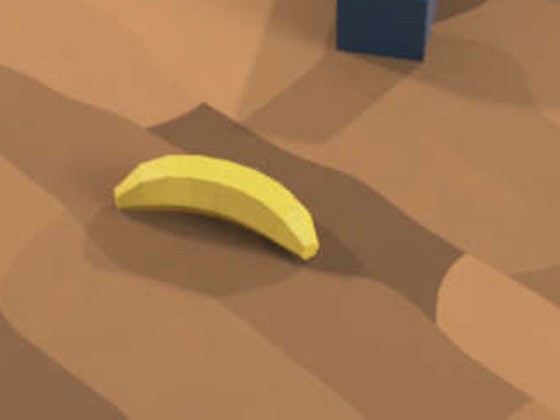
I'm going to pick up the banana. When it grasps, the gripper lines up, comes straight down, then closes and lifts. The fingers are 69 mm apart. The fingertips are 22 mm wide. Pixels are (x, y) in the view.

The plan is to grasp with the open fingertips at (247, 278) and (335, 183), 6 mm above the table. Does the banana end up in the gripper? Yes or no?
Yes
